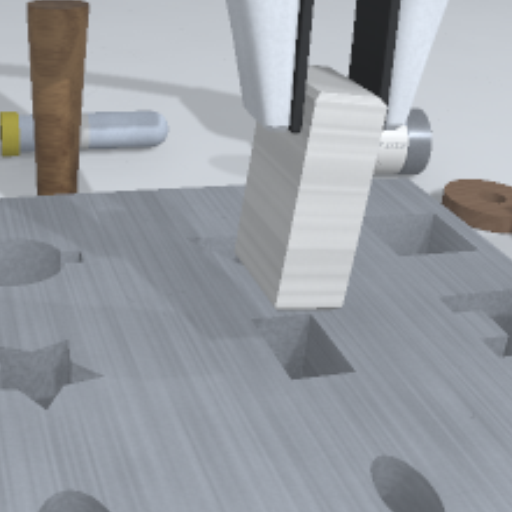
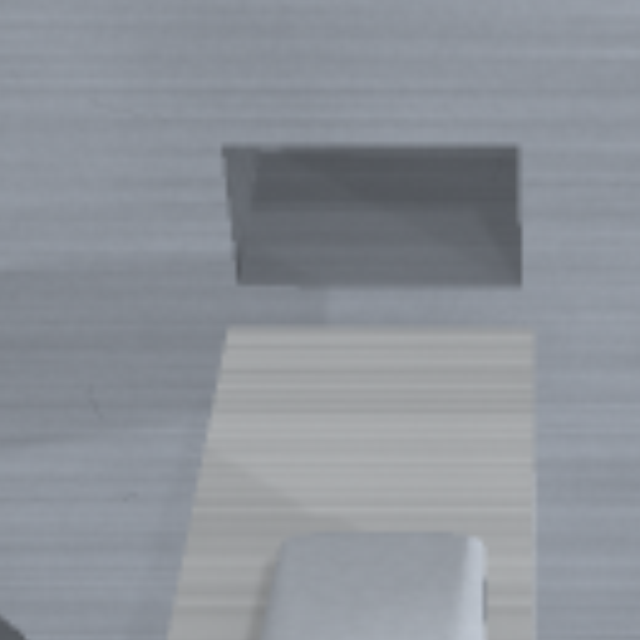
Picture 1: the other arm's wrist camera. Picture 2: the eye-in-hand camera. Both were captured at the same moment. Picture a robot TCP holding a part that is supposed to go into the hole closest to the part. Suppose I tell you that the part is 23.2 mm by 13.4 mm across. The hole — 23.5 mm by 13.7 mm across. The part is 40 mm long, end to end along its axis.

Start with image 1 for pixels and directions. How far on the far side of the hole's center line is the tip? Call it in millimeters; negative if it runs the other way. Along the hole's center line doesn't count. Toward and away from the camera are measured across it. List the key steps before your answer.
Image 1: tip at [284, 284], hole at [301, 344]
Image 2: tip at [386, 392], hole at [375, 217]
Let g be the gap along the axis, d the offset away from image 1's camera, and s the offset to the right in image 1
s ≈ -4.8 mm
In image 1 it looks 11.0 mm out along the axis: 0.86 g + 0.51 d + 0.01 s = 11.0
In image 2 it looks 2.1 mm across the axis (right is positive): -0.95 d + 0.3 s = 2.1
Solving: g = 15.1 mm, d = -3.7 mm
Final answer: -3.7

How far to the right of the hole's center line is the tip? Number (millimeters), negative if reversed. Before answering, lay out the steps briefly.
Tip at [284, 284], hole at [301, 344]
Gap along the axis ≈ 15.0 mm
Pushed straight in, it lands at [276, 350]
Its miss has a component of 23.9 px left
Scale that way ≈ 4.96 px/mm
Offset = 23.9 / 4.96 = 4.8 mm
Final answer: -4.8

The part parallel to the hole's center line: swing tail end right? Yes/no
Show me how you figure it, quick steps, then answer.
Tip at [284, 284]
30 mm back along its center line: [314, 134]
If it were straight, that would be at [301, 134]
The difference has a component of 13.0 px right
At about 5.6 px/mm, that's 13.0 / 5.6 = 2.3 mm
Its tail end leans asin(2.3 / 30) = 4° that way, so its tip points left
Final answer: No

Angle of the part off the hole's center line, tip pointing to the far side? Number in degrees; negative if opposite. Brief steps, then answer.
If it were straight, the part would be seen about 63° from end-on
It's seen about 65° from end-on
Its tail end leans 65 - 63 = 2° to the far side, so its tip points to the near side
Final answer: -2
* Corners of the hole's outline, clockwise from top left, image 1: [250, 319], [310, 313], [356, 371], [291, 379]
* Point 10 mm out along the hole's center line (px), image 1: [307, 301]
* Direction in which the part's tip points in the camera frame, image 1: [-0.13, 0.89, 0.44]
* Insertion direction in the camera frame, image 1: [-0.04, 0.89, 0.46]
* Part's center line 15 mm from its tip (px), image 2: [375, 507]
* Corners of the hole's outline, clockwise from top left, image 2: [221, 144], [519, 145], [521, 287], [237, 286]
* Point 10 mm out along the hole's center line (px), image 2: [368, 291]
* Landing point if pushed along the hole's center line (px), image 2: [395, 278]

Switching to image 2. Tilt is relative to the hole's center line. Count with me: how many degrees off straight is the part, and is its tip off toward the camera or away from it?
5 degrees, away from the camera.

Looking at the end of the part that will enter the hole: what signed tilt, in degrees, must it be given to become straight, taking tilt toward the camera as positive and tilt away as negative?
5°
